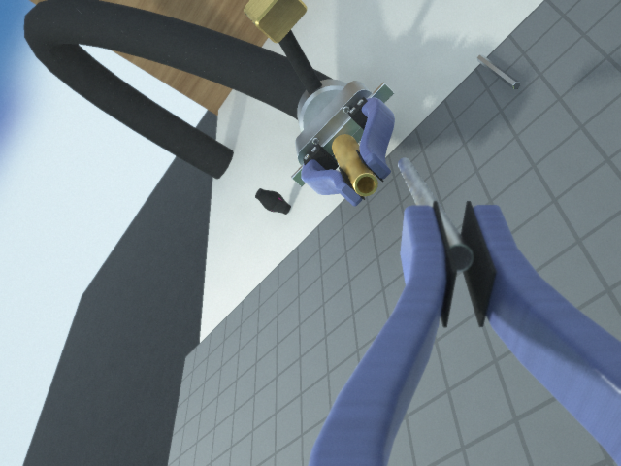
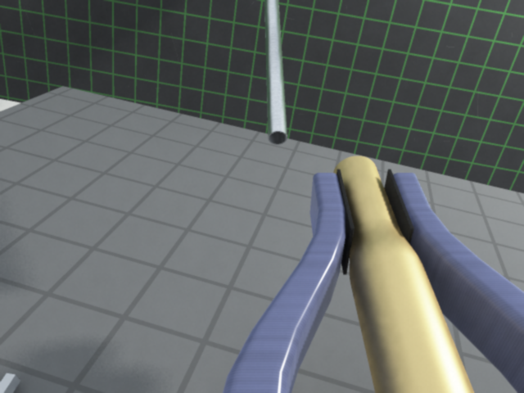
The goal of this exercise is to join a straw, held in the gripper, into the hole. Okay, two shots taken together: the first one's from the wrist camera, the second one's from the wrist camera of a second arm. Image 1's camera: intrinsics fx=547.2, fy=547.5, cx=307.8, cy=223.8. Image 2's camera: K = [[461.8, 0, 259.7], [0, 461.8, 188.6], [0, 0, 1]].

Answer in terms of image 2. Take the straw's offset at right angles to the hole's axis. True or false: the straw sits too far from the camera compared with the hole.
False
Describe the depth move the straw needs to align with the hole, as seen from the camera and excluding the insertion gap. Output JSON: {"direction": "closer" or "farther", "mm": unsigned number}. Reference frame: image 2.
{"direction": "farther", "mm": 7}
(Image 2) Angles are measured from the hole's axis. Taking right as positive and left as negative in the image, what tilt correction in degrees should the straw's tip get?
4°
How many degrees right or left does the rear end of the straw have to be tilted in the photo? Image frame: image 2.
4° left.
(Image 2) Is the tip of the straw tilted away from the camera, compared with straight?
Yes
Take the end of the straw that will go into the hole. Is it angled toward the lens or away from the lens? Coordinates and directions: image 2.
Away from the lens
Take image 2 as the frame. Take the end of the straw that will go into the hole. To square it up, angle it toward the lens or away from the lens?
Toward the lens
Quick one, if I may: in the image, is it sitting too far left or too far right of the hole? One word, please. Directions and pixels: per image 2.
left
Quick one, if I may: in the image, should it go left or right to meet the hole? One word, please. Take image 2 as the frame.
right
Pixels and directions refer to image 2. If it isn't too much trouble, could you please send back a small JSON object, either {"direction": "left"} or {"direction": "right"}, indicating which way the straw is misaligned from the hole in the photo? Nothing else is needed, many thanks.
{"direction": "left"}
